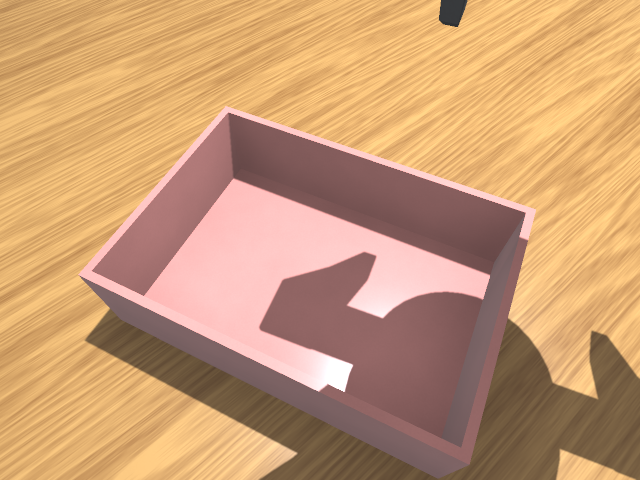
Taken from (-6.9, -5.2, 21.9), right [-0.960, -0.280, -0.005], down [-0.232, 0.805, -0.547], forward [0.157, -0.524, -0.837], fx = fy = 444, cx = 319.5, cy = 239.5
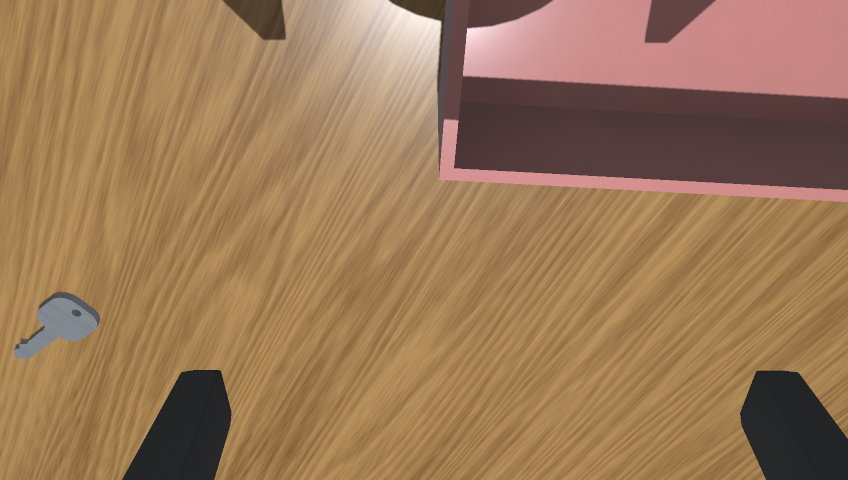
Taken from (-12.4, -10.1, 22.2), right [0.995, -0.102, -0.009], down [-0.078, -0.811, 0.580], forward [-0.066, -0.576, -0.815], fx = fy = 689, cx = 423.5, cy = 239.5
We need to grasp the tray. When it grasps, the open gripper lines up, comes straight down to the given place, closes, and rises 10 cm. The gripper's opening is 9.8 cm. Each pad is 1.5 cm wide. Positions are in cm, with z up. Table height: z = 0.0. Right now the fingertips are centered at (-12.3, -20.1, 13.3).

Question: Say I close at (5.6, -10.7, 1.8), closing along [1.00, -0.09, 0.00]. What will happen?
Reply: A finger hits the tray on the way in.
